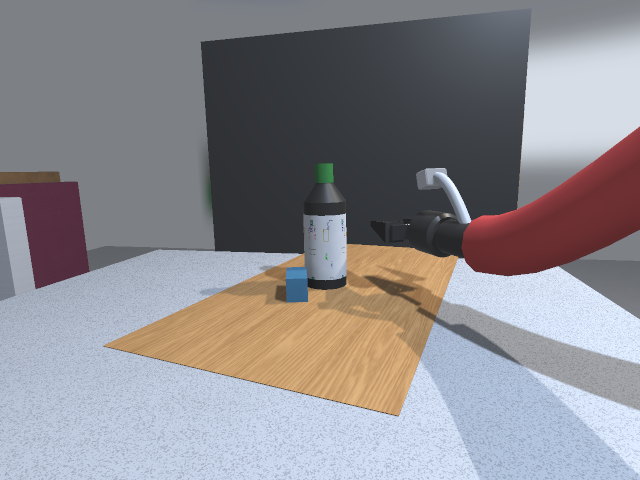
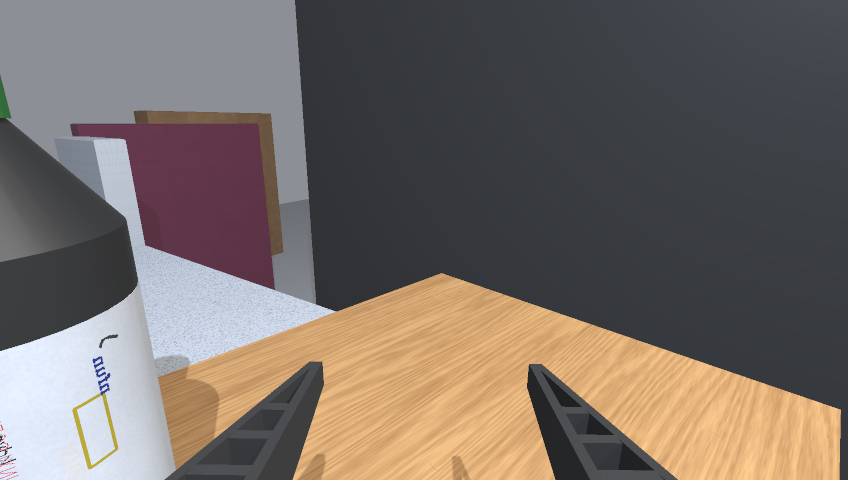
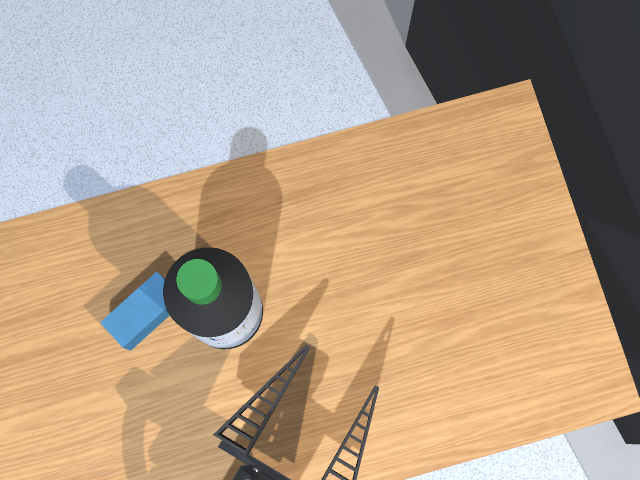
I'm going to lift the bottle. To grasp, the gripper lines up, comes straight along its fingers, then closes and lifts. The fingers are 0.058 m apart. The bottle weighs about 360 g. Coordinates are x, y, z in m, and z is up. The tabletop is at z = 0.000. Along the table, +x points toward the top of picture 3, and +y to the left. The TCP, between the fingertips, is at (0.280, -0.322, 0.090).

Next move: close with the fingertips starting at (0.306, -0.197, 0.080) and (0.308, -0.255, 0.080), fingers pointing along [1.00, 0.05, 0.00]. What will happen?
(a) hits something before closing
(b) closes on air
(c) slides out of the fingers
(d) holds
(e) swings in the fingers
c
